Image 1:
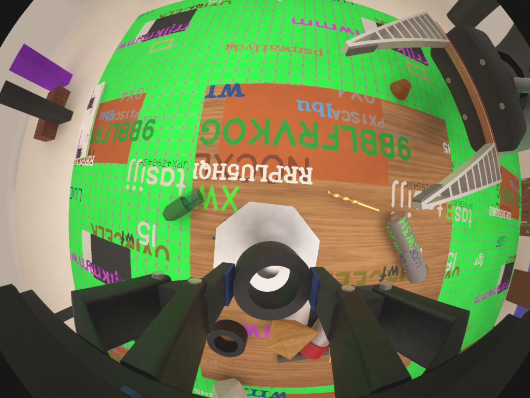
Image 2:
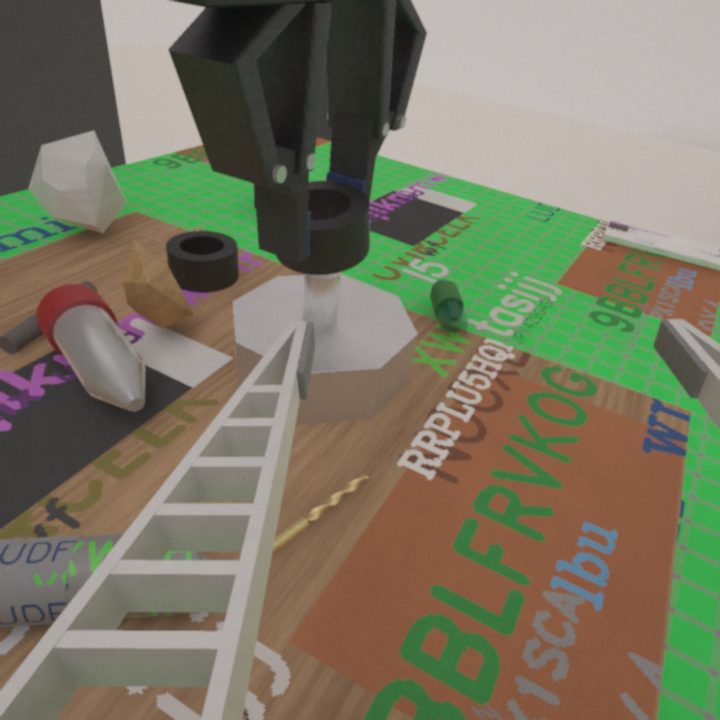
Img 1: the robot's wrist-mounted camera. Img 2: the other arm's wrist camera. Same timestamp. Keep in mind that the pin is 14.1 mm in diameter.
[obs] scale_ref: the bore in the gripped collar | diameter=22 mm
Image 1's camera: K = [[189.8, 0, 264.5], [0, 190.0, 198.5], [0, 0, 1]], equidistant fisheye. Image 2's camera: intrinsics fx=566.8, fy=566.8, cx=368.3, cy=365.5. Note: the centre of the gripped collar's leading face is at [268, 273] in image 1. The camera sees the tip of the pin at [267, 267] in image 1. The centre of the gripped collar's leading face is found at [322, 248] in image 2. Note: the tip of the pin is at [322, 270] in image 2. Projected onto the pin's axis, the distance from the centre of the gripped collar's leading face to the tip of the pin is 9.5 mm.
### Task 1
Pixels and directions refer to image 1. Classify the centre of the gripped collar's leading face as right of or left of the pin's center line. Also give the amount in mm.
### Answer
1.0 mm right
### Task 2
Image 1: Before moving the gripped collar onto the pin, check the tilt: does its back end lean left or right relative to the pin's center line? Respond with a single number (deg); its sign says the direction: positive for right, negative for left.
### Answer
10
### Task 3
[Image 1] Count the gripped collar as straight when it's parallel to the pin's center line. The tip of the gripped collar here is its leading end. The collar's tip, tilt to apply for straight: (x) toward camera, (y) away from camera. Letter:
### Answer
y
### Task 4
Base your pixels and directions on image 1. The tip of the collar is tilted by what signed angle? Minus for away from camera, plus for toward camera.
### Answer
+2°
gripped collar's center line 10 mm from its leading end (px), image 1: [271, 281]
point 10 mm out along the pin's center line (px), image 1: [266, 273]
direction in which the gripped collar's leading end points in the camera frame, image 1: [-0.11, -0.01, 0.99]
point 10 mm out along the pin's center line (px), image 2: [324, 245]
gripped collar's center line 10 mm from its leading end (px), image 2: [320, 223]
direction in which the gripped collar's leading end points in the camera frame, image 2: [0.01, 0.72, 0.70]
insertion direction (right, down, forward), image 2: [-0.10, 0.80, 0.60]
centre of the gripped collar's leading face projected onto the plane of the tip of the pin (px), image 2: [321, 270]
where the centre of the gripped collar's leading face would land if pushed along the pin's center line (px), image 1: [269, 267]
